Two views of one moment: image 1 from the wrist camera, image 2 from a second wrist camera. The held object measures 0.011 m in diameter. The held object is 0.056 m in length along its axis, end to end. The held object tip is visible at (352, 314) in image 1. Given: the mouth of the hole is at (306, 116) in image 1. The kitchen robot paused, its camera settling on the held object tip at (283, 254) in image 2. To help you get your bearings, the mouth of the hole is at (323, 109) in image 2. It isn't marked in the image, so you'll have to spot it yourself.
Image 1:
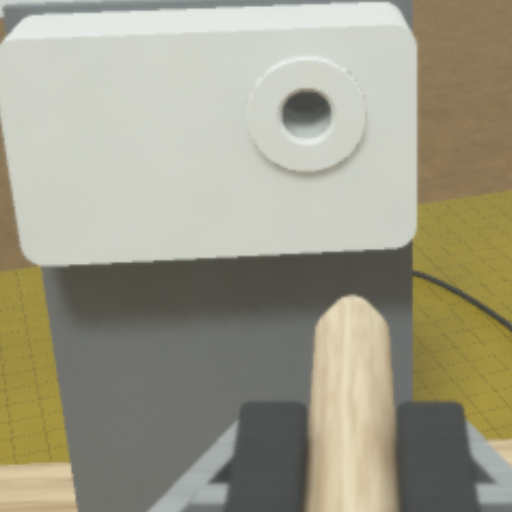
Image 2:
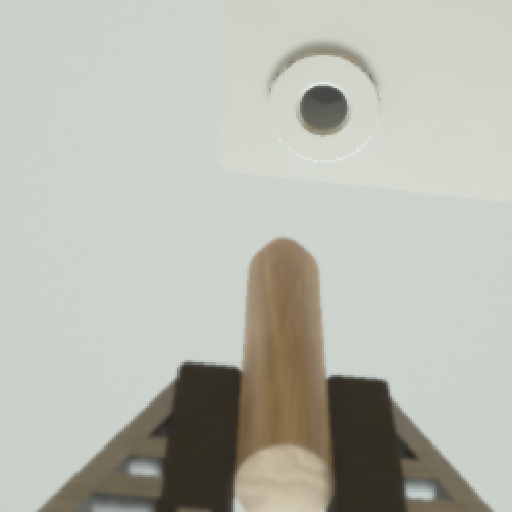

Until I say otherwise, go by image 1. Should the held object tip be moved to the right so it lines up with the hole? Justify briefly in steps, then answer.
Tip at (352, 314), hole at (306, 116)
Gap along the axis ≈ 85.3 mm
Pushed straight in, it lands at (323, 135)
Its miss has a component of 14.2 px to the right
Scale that way ≈ 4.5 px/mm
Offset = 14.2 / 4.5 = 3.2 mm
So: no
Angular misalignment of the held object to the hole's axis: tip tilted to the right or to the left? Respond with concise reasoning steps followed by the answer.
Tip at (352, 314)
30 mm back along its center line: (352, 427)
If it were straight, that would be at (369, 425)
The difference has a component of 17.6 px to the left
At about 7.84 px/mm, that's 17.6 / 7.84 = 2.2 mm
Its back end leans asin(2.2 / 30) = 4° that way, so its tip points to the right
So: right
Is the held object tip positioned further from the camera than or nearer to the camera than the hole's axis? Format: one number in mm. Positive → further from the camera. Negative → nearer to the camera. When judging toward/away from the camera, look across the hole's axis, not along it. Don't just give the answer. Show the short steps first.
Image 1: tip at (352, 314), hole at (306, 116)
Image 2: tip at (283, 254), hole at (323, 109)
Let g be the gap along the axis, d the offset away from image 1's camera, and s the offset to the right in image 1
s ≈ 3.2 mm
In image 1 it looks 30.7 mm out along the axis: 0.31 g + 0.95 d - 0.02 s = 30.7
In image 2 it looks 23.6 mm out along the axis: 0.33 g - 0.94 d + 0.1 s = 23.6
Solving: g = 84.4 mm, d = 4.9 mm
So: 4.9
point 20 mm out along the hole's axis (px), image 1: (310, 146)
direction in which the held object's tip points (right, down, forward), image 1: [0.00, -0.40, 0.91]
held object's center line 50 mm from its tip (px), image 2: (284, 452)
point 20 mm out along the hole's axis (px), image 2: (319, 139)
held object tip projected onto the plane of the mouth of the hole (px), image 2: (309, 89)
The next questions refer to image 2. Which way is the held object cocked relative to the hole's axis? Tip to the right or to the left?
left
